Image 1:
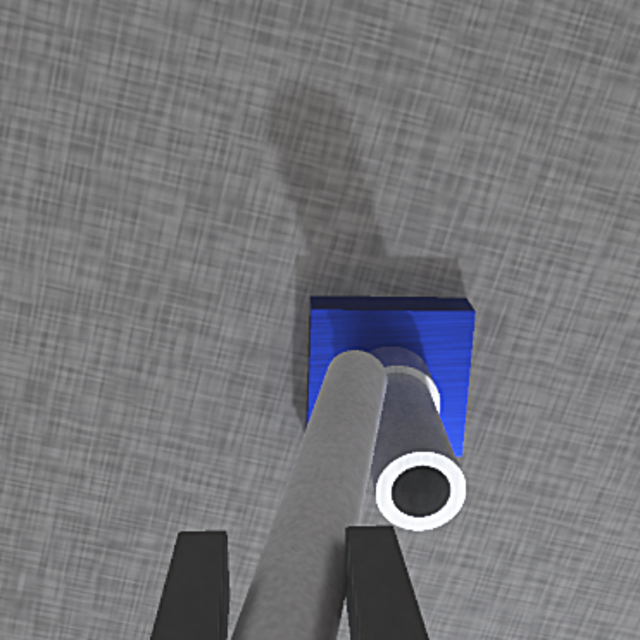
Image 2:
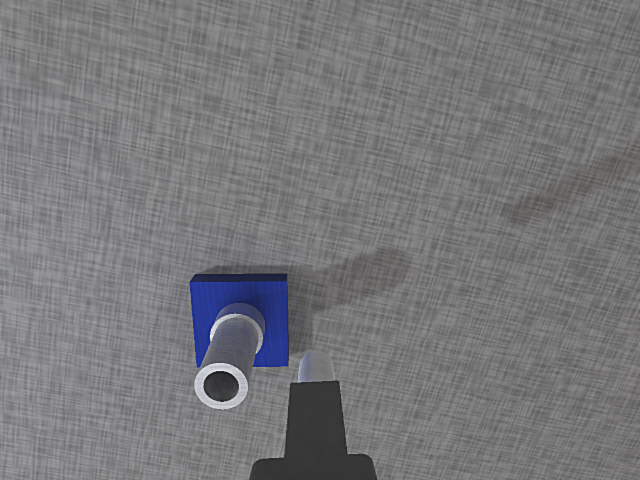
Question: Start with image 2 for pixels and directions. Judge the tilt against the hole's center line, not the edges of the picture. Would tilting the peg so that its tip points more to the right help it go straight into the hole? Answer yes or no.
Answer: no

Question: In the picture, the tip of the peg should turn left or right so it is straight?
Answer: left

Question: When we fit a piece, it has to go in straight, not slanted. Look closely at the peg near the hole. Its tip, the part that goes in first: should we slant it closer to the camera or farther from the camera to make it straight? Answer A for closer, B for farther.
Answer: A

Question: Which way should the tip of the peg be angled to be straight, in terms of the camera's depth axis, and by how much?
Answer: Toward the camera, 13°

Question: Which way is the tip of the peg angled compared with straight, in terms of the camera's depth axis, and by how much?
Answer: Away from the camera, 13°

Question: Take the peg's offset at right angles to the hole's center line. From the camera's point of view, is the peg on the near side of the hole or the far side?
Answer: The near side.

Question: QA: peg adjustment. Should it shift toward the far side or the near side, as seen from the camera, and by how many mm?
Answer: Far side, 24.2 mm

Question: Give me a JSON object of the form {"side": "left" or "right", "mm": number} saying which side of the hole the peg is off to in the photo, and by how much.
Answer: {"side": "right", "mm": 33.4}

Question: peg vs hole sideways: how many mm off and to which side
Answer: 33.4 mm, right
